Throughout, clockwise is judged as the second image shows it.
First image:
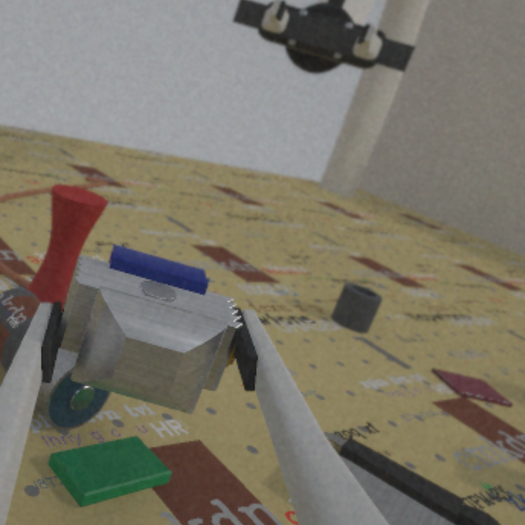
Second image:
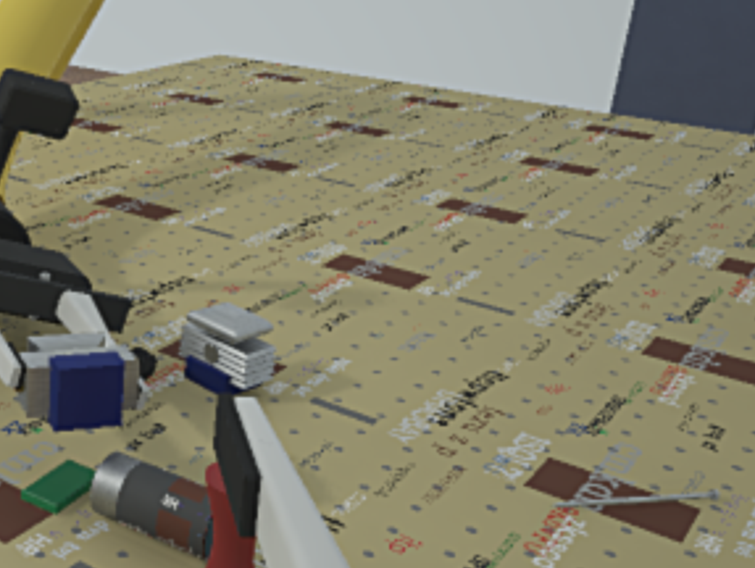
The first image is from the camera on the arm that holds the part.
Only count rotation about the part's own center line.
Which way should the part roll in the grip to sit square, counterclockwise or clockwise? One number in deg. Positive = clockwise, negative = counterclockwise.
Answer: 15
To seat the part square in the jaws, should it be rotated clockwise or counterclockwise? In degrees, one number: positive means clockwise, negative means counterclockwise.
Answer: 15
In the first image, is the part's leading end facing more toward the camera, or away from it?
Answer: Away
